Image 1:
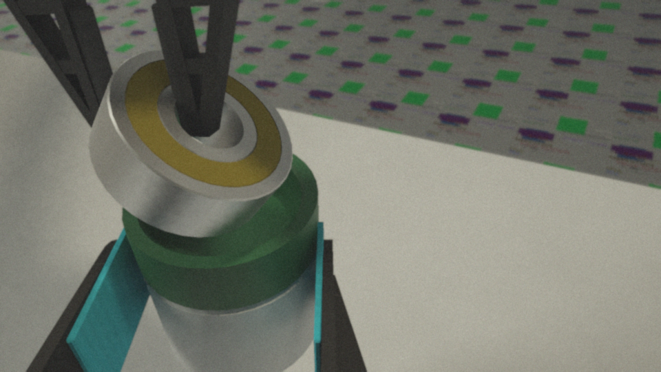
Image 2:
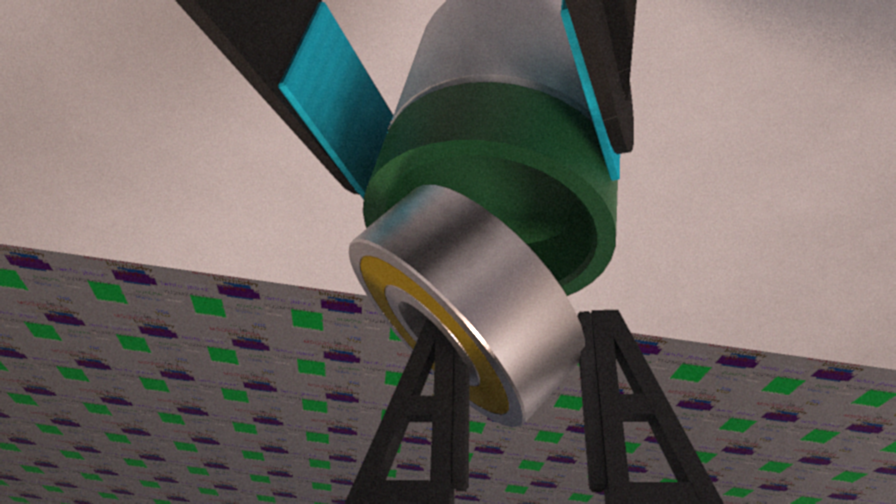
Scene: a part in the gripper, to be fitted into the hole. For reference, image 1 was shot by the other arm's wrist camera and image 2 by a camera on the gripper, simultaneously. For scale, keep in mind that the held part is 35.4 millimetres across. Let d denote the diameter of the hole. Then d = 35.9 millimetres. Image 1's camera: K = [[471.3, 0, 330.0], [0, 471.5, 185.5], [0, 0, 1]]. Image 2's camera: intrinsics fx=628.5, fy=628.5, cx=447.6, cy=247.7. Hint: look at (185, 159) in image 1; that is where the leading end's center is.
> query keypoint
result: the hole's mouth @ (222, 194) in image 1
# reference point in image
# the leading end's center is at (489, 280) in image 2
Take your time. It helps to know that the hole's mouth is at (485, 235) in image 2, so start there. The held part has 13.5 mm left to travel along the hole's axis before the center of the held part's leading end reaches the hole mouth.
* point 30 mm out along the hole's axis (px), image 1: (199, 72)
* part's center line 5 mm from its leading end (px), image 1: (194, 144)
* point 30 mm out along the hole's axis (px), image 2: (454, 396)
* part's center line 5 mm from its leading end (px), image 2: (466, 302)
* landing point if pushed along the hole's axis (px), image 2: (501, 213)
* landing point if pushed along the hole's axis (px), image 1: (197, 209)

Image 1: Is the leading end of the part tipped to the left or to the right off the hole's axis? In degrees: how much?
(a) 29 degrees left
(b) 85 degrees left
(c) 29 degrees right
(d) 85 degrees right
a

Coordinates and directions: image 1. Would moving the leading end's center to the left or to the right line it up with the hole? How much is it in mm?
6.0 mm right

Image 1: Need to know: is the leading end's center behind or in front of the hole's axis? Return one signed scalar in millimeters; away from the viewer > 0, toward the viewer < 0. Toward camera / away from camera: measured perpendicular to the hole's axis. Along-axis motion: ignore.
-3.2

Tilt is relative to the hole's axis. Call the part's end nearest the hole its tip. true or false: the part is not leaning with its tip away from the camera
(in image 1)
false
